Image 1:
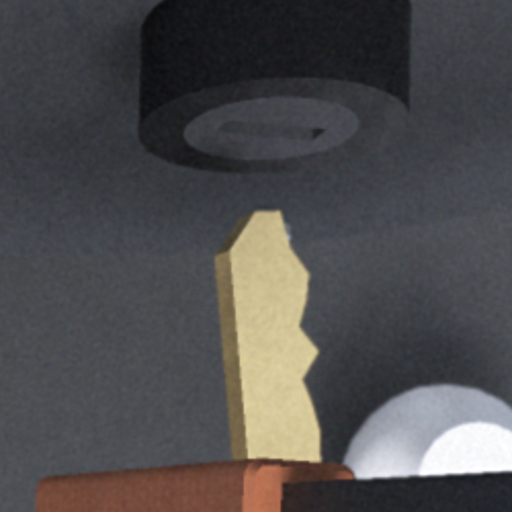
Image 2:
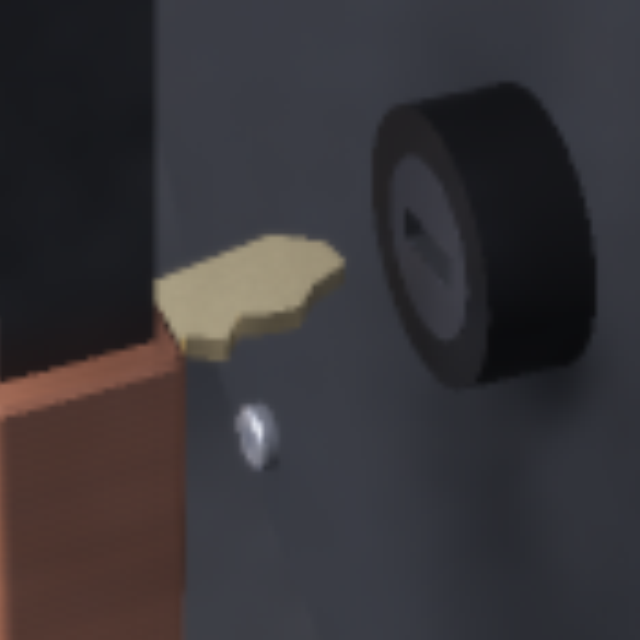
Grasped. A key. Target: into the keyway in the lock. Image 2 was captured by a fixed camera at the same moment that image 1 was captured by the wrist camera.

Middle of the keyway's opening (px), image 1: (270, 130)
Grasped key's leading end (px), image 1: (259, 214)
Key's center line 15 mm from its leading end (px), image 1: (275, 398)
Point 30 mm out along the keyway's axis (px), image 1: (260, 494)
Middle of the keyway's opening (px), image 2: (428, 248)
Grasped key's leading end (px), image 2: (335, 263)
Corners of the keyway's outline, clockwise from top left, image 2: (405, 204), (452, 259), (451, 292), (405, 237)
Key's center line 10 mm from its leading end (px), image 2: (217, 311)
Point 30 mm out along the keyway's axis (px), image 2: (41, 336)
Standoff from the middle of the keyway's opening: 7.1 mm
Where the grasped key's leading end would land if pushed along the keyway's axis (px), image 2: (424, 243)
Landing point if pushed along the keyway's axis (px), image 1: (261, 129)

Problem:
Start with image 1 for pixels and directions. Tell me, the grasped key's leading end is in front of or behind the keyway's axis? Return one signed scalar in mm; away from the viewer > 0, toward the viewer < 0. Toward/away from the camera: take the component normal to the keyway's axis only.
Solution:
-0.3

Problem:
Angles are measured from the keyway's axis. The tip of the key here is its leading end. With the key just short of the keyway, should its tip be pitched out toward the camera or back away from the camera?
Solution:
Back away from the camera

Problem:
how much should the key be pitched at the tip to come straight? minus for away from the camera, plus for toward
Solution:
-7.4°

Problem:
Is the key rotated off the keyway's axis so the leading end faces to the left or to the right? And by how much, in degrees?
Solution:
Left, 6.3 degrees

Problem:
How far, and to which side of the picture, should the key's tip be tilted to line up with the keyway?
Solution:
6.3° to the right

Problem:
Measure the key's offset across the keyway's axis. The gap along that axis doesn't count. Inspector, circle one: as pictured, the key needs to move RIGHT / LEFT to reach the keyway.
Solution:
Right

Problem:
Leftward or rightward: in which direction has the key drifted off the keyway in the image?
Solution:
Leftward

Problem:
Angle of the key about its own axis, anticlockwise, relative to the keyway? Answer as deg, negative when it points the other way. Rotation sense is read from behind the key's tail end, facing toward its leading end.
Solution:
-12.9

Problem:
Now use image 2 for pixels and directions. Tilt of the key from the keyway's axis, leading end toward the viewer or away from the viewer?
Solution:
Away

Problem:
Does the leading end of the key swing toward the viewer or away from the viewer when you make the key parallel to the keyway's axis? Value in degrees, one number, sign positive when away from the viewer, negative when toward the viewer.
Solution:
-4.8

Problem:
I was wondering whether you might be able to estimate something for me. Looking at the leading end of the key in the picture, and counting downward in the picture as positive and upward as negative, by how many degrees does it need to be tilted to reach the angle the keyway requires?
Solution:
+8.4°

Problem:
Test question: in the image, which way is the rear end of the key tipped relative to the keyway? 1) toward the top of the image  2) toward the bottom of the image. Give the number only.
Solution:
2
